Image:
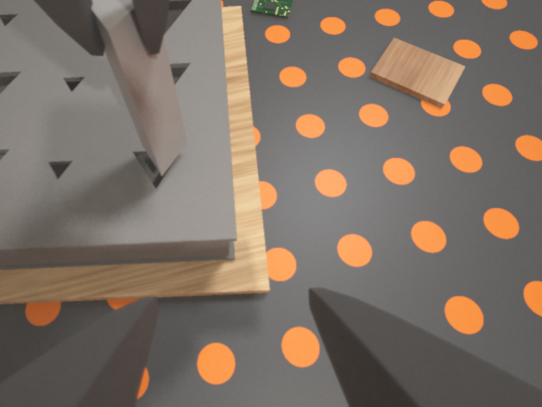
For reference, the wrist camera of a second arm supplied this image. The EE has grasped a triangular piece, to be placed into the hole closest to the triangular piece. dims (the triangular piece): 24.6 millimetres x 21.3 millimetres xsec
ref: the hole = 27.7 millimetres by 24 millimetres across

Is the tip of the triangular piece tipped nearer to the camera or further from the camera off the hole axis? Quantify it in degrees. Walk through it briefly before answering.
If it were straight, the triangular piece would be seen about 35° from end-on
It's seen about 43° from end-on
Its upper end leans 43 - 35 = 8° further from the camera, so its tip points nearer to the camera
Final answer: nearer, 8°
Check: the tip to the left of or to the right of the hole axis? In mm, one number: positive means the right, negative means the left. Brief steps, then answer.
Tip at [163, 154], hole at [156, 163]
Gap along the axis ≈ 6.6 mm
Pushed straight in, it lands at [166, 161]
Its miss has a component of 9.1 px to the right
Scale that way ≈ 1.84 px/mm
Offset = 9.1 / 1.84 = 4.9 mm
Final answer: 4.9
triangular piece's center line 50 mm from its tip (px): [136, 71]
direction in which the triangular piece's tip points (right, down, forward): [0.09, 0.49, 0.87]
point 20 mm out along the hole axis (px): [149, 141]
